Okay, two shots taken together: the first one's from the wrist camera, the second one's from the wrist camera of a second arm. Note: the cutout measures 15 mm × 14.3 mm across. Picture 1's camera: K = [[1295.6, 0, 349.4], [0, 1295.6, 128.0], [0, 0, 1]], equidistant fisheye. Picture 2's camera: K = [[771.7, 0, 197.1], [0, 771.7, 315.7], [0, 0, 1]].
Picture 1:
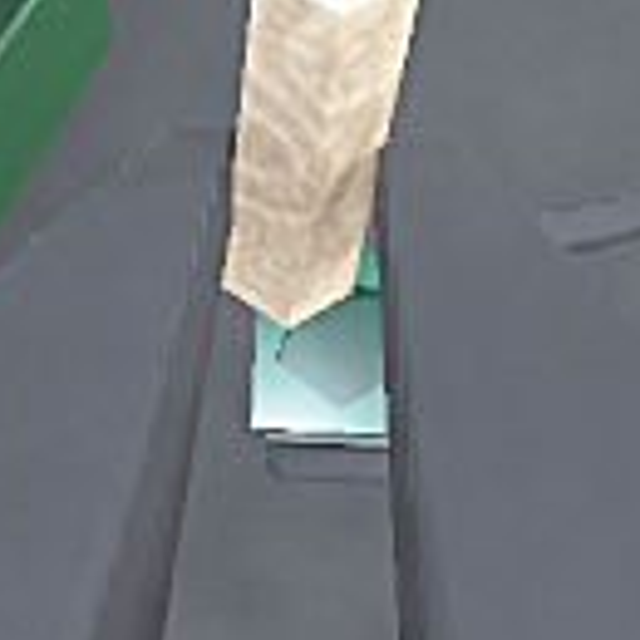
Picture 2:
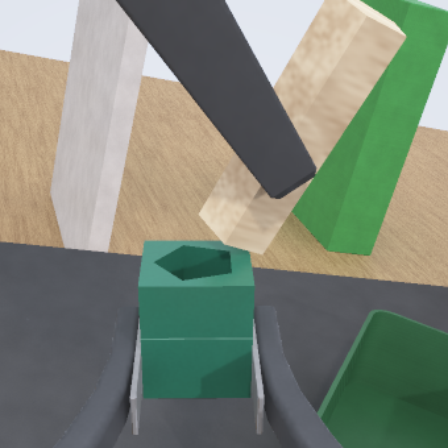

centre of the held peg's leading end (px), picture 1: (286, 272)
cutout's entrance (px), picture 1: (342, 341)
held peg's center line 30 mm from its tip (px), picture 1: (318, 80)
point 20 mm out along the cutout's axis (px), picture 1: (351, 320)
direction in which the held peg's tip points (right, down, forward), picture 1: [-0.13, 0.68, 0.72]
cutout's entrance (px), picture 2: (196, 262)
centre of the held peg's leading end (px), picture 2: (233, 230)
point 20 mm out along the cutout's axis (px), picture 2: (195, 156)
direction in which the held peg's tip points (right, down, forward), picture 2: [-0.47, 0.73, 0.50]
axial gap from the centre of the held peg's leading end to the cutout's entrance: 3.4 mm
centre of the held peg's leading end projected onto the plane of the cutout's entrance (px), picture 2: (232, 246)
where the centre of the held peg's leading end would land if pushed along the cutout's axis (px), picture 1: (286, 277)

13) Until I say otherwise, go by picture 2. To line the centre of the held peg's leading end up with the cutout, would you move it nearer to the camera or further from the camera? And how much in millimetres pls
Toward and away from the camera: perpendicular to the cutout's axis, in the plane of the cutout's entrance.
nearer, 6.8 mm

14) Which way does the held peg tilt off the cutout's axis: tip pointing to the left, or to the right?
left

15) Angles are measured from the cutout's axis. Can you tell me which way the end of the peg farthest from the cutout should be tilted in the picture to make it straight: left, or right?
Left

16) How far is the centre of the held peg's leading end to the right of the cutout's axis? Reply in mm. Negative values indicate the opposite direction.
+6.9

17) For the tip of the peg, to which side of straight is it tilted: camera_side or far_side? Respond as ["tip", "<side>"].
["tip", "far_side"]

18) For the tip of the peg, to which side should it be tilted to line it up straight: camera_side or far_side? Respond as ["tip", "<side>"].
["tip", "camera_side"]
